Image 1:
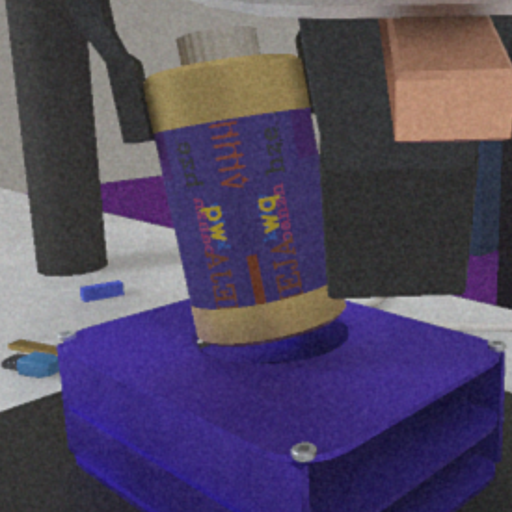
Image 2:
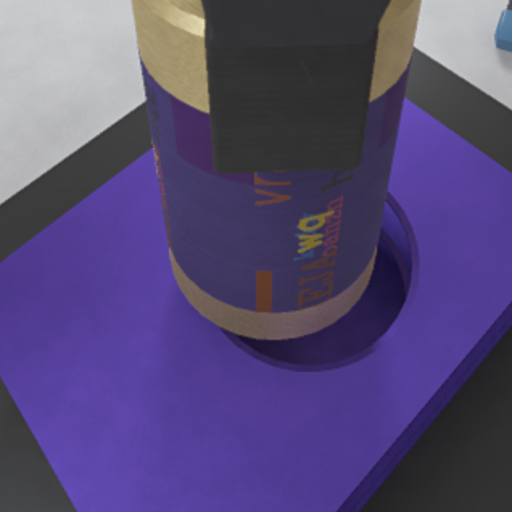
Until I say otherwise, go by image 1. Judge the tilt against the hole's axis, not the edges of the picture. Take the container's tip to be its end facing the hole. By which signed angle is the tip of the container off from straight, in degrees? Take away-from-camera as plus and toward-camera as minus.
-5°
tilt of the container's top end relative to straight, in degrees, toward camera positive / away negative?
-5°
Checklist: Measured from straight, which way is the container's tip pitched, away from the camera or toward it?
The tip is pitched 5° toward the camera.
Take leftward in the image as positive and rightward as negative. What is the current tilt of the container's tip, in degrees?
-9°
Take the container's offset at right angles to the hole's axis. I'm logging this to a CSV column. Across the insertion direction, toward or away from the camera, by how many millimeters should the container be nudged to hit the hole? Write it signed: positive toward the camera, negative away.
-9.7
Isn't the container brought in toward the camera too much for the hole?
Yes
